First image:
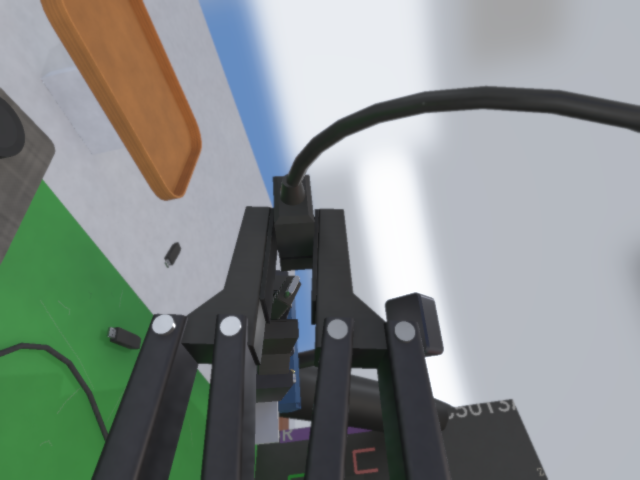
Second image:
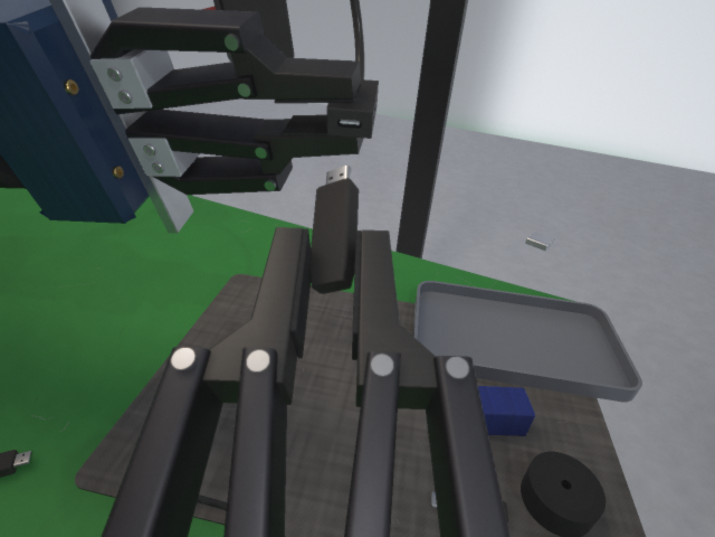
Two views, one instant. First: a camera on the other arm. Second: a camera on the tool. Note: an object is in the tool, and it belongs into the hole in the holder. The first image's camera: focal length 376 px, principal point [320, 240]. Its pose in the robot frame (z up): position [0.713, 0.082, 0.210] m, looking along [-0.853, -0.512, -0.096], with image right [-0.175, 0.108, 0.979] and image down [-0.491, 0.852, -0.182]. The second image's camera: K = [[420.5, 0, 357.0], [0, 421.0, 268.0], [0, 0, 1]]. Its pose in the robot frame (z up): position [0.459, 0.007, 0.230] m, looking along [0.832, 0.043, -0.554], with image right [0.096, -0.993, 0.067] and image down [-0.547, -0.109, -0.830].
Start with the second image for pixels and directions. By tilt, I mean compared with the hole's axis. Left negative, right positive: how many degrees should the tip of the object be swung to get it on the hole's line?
8°

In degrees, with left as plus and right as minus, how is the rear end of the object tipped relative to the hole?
-8°

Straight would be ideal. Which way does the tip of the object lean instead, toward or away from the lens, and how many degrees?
Toward the lens, 15°

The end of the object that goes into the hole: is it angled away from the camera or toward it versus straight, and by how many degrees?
Toward the camera, 15°

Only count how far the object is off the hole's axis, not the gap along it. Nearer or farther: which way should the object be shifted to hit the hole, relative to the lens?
Nearer

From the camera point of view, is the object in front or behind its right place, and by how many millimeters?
Behind, 1.4 mm

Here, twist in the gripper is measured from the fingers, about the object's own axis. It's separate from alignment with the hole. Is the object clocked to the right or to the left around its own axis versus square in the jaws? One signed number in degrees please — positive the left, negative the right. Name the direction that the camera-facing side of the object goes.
28

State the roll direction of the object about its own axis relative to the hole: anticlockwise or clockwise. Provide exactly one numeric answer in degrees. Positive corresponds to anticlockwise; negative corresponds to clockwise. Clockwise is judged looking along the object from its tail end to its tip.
28

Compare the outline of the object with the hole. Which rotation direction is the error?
Counterclockwise
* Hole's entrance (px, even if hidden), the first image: [295, 248]
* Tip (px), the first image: [294, 284]
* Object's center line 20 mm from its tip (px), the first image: [282, 300]
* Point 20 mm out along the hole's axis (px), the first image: [297, 275]
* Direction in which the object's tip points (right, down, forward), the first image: [0.32, -0.44, -0.84]
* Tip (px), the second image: [338, 170]
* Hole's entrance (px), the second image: [349, 123]
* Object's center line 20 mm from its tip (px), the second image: [335, 225]
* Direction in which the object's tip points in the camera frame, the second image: [0.03, -0.88, 0.47]
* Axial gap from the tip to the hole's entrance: 27.8 mm
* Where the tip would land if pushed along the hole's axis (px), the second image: [349, 127]
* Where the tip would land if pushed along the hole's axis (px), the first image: [291, 248]

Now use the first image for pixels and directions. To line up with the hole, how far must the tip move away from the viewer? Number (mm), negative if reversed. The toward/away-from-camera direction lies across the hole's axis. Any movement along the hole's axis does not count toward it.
-0.2

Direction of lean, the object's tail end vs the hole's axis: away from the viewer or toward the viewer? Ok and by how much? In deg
5 degrees away
